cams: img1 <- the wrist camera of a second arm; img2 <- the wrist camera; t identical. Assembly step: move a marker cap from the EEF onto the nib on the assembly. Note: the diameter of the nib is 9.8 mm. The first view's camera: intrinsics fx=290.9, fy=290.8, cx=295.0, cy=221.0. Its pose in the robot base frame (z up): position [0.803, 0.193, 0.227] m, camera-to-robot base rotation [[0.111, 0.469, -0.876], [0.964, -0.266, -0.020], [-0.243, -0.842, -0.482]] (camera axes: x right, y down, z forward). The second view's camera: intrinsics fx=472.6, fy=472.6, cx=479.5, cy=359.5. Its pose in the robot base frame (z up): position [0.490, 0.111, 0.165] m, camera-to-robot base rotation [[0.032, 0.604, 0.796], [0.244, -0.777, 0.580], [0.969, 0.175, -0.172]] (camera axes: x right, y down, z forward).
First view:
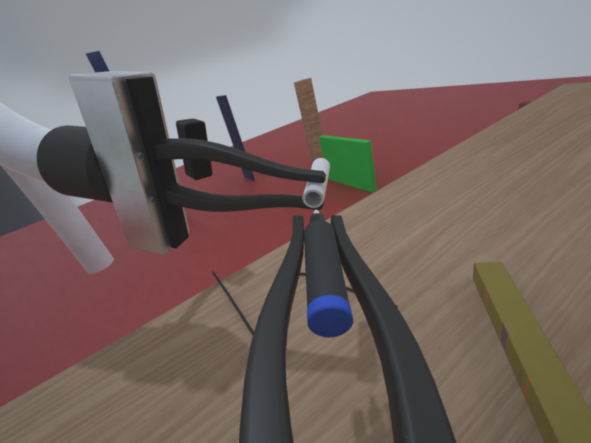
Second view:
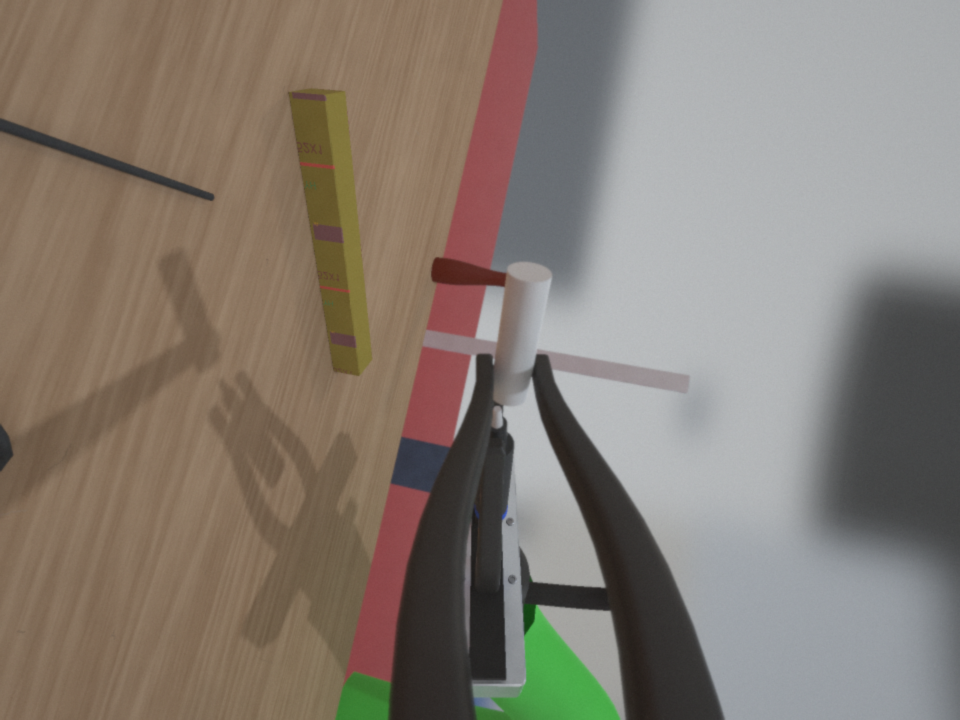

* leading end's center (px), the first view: (313, 199)
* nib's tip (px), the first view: (316, 211)
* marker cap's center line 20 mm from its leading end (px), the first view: (316, 184)
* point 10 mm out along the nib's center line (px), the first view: (315, 204)
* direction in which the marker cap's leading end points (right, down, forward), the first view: [-0.17, 0.57, -0.80]
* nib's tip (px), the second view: (497, 408)
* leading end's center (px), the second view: (508, 394)
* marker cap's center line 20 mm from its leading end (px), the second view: (516, 349)
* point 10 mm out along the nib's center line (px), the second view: (498, 392)
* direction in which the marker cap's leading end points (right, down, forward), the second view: [-0.10, 0.80, 0.59]
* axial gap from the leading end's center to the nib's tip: 10.5 mm
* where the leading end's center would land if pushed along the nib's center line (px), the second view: (506, 412)
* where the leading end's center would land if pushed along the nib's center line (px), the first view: (314, 206)
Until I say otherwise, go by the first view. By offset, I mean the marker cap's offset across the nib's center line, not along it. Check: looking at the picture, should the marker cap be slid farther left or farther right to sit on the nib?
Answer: Farther right
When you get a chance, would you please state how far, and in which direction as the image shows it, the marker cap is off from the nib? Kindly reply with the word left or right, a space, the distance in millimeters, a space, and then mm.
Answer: left 0.9 mm
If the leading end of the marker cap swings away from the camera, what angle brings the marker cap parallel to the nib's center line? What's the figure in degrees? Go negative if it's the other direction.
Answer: -3
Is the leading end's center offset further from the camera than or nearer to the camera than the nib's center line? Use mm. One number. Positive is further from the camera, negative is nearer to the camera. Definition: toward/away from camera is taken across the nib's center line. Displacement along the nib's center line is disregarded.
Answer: -3.8
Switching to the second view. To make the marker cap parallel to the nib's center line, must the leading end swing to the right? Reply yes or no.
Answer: yes
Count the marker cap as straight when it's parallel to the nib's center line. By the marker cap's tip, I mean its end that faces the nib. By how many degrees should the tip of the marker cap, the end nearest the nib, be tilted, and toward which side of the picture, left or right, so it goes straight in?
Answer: 4° to the right
